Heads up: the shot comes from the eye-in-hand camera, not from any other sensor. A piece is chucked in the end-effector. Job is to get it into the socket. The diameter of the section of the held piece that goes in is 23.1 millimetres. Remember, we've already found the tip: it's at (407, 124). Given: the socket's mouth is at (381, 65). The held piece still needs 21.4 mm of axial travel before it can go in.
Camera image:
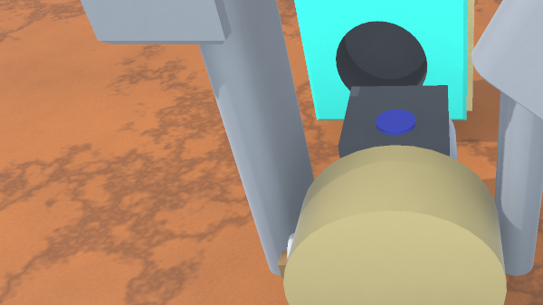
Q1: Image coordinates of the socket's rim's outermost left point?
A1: (336, 56)

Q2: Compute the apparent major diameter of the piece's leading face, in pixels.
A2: 72

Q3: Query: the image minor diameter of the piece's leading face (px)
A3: 60

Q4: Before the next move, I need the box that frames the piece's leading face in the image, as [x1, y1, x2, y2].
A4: [371, 93, 443, 153]

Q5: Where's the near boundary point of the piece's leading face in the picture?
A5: (413, 93)

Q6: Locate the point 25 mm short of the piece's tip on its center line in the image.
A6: (403, 189)

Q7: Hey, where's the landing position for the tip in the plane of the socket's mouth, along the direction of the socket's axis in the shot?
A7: (413, 81)

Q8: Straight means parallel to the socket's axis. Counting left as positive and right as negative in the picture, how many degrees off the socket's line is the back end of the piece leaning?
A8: -2°

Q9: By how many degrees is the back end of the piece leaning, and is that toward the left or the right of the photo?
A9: 2°, toward the right.

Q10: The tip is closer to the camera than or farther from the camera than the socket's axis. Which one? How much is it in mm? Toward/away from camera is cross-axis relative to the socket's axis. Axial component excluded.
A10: 3.0 mm farther
